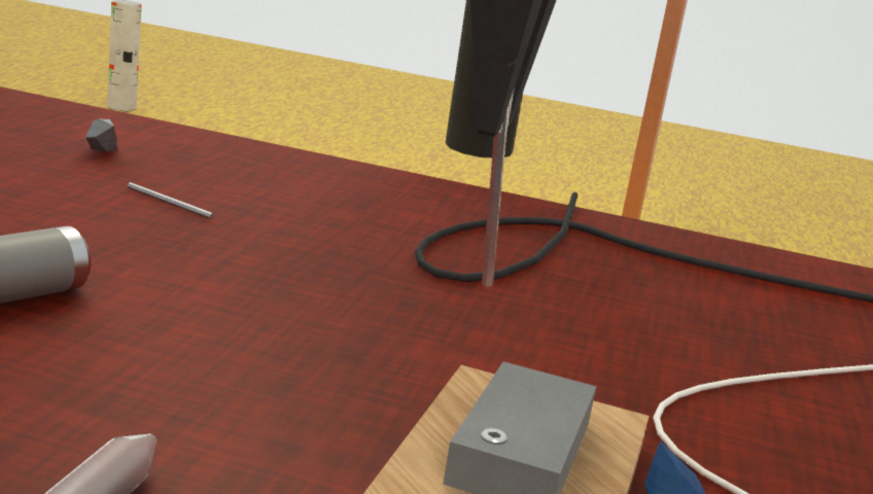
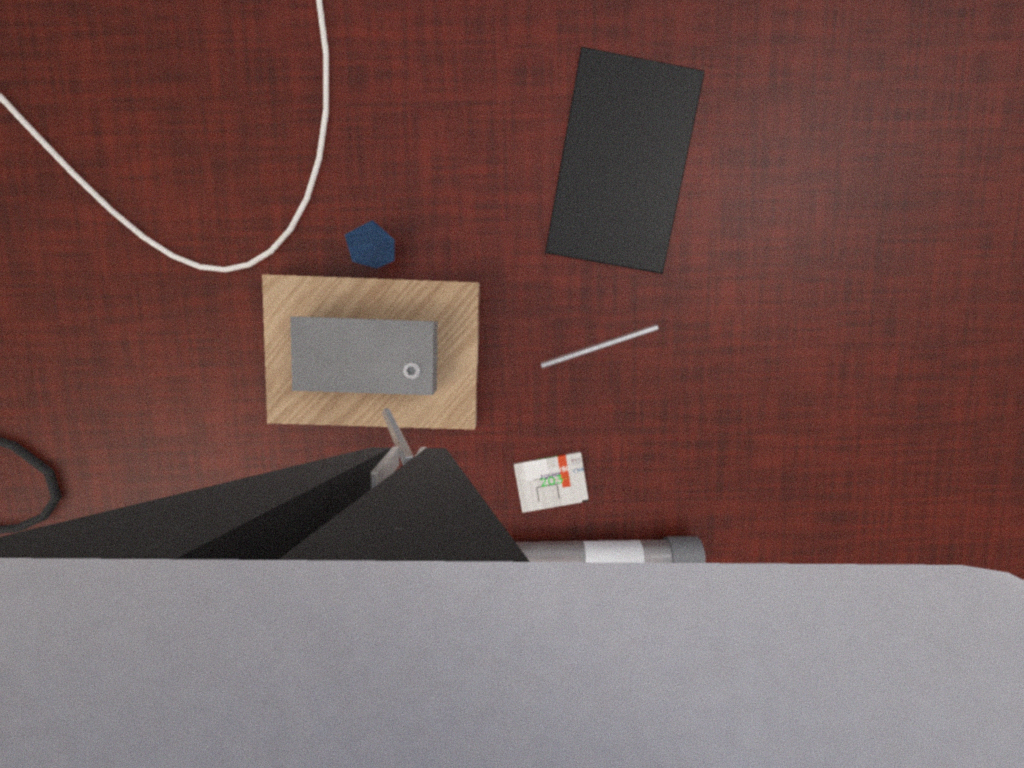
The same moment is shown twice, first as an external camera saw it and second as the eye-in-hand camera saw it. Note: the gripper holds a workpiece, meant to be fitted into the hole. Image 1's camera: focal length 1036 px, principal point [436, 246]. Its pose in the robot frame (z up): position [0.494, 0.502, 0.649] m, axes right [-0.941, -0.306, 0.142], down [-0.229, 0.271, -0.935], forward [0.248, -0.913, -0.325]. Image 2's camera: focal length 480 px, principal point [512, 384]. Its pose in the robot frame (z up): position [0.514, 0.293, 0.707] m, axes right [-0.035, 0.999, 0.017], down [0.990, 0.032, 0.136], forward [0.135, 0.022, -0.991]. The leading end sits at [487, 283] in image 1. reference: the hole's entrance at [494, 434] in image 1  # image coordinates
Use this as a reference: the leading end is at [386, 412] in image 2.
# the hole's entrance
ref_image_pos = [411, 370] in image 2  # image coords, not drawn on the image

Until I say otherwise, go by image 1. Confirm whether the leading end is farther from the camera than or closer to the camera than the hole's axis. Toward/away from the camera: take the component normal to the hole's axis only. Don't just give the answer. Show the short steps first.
Image 1: leading end at [487, 283], hole at [494, 434]
Image 2: leading end at [386, 412], hole at [411, 370]
Let g be the gap along the axis, d the offset away from image 1's camera, and s the offset to the right in image 1
s ≈ -8.7 mm
In image 1 it looks 37.4 mm out along the axis: 0.88 g + 0.48 d + 0.01 s = 37.4
In image 2 it looks 13.4 mm out along the axis: 0.22 g + 0.91 d - 0.34 s = 13.4
Solving: g = 41.9 mm, d = 1.4 mm
Answer: farther

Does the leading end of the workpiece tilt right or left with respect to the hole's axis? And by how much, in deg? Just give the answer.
4° right

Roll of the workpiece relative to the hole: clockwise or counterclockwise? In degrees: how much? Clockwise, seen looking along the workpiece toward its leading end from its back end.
Can't tell exactly from this view: probably between 5° clockwise and 26° counterclockwise. I'd look again from closer, or from another side.

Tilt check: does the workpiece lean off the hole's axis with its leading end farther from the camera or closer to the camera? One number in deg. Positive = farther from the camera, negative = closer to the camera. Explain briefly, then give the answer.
If it were straight, the workpiece would be seen about 69° from end-on
It's seen about 52° from end-on
Its back end leans 69 - 52 = 17° closer to the camera, so its leading end points farther from the camera
Answer: 17

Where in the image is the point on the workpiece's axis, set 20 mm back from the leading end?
[492, 220]

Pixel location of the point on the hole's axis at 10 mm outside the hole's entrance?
[500, 401]

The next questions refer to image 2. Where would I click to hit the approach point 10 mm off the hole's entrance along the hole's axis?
[406, 373]

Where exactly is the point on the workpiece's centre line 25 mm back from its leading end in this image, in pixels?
[394, 430]

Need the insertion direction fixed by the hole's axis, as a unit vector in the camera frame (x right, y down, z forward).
[-0.02, -0.14, 0.99]

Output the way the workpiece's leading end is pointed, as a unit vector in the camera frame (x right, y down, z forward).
[-0.33, -0.14, 0.93]

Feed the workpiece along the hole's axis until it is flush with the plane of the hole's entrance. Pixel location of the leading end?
[411, 392]

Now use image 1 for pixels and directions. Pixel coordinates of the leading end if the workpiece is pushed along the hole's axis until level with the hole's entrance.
[463, 425]

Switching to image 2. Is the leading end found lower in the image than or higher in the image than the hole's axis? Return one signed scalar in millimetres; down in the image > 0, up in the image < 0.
8.8
